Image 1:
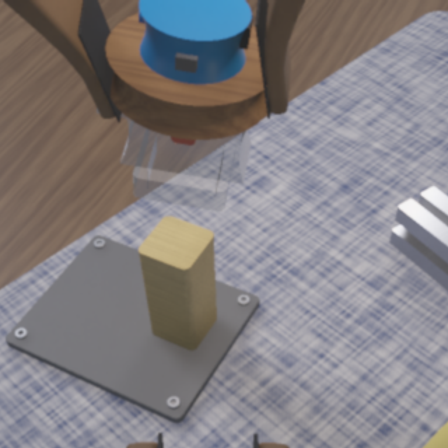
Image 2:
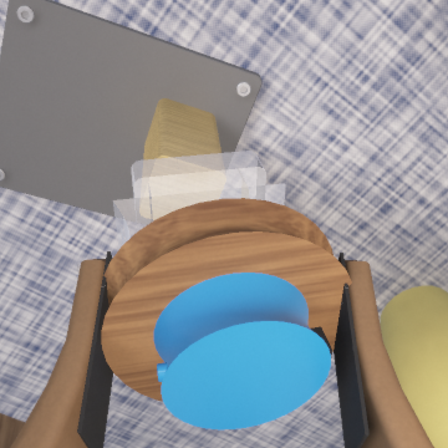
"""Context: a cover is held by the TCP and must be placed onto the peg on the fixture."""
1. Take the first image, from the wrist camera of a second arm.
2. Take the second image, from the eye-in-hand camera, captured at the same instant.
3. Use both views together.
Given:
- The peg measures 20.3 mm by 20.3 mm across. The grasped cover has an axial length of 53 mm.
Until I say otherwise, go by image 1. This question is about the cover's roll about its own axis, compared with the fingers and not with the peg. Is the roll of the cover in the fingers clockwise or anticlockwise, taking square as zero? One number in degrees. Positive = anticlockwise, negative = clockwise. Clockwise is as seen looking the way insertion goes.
-0.4

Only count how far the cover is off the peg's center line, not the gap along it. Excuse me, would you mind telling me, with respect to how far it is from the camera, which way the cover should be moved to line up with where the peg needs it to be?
Nearer the camera

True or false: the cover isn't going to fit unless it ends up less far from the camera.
True

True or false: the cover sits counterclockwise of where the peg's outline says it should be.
True.

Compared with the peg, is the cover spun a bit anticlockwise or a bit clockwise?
anticlockwise

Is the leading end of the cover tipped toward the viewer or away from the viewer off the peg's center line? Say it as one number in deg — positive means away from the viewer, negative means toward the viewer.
3.6

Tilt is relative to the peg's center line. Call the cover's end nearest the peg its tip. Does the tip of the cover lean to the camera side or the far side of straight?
It leans to the far side, by 3.6°.

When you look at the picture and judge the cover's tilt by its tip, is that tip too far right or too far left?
The tip is too far left.
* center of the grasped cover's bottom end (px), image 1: (185, 173)
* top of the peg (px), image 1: (176, 241)
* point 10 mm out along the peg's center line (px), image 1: (174, 219)
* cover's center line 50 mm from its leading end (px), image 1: (194, 21)
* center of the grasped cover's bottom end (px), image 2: (196, 209)
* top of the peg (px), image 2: (182, 195)
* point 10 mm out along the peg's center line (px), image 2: (183, 213)
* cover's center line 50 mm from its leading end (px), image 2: (243, 364)
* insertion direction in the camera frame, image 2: [-0.09, -0.55, 0.83]
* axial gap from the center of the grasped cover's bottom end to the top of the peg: 22 mm
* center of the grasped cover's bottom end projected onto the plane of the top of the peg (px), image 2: (193, 168)
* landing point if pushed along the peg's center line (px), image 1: (189, 225)

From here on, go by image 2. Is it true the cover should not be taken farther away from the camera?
No

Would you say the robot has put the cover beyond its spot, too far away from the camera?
No
